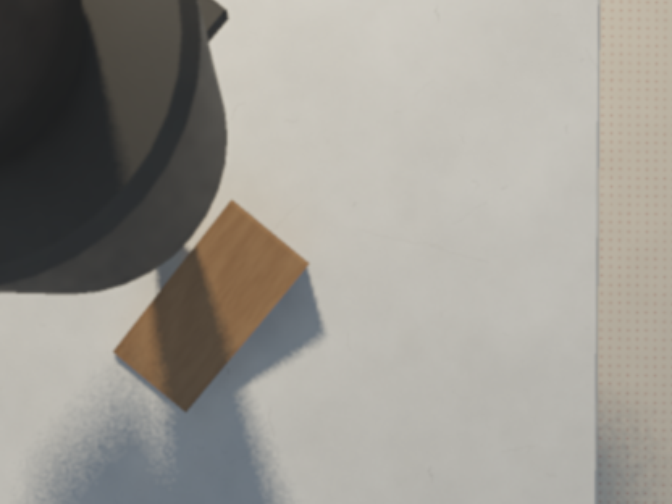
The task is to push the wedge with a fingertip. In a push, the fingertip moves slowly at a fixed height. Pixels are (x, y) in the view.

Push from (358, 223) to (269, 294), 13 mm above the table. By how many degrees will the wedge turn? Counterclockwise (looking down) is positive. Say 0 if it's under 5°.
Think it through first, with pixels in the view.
In the view, it goes mostly left.
The center of mass is at (224, 290).
The push's line passes below the center of mass.
Pushing left, below the center of mass, turns it clockwise.
Answer: -14
